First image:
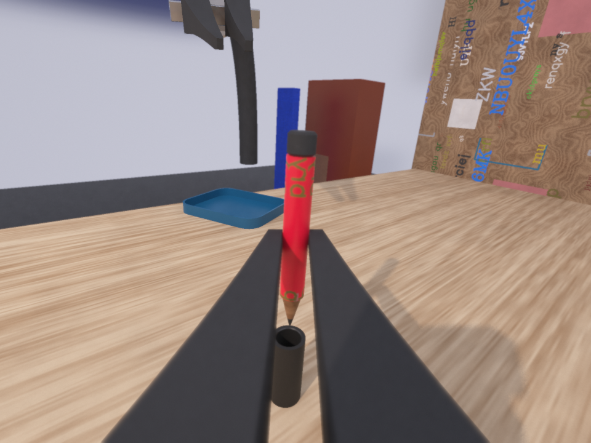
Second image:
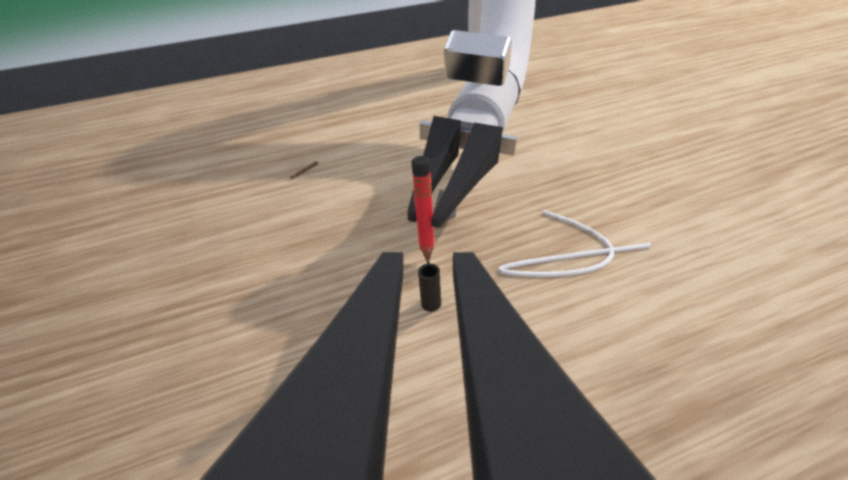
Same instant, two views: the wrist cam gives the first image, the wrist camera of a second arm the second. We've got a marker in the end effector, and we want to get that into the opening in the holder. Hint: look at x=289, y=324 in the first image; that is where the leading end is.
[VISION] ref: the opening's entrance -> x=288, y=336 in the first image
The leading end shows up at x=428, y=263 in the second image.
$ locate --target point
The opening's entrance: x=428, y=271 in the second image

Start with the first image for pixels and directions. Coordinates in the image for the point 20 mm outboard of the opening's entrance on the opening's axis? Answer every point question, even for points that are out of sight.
x=290, y=304

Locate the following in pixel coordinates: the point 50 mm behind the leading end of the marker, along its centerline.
x=296, y=232

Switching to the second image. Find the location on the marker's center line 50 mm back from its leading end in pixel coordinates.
x=424, y=212

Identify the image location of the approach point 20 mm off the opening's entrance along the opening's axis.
x=427, y=252

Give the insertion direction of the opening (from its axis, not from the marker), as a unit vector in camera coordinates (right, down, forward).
[0.05, 0.74, 0.67]

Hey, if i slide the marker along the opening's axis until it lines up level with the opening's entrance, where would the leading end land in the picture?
x=428, y=270

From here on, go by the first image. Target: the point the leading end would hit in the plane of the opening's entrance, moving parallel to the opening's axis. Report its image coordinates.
x=289, y=337

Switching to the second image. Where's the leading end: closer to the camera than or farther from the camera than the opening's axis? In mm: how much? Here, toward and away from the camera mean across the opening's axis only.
Farther, 0.1 mm

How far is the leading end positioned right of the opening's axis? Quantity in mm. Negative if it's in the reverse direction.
-0.1

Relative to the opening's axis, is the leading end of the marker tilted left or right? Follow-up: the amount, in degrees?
0 degrees
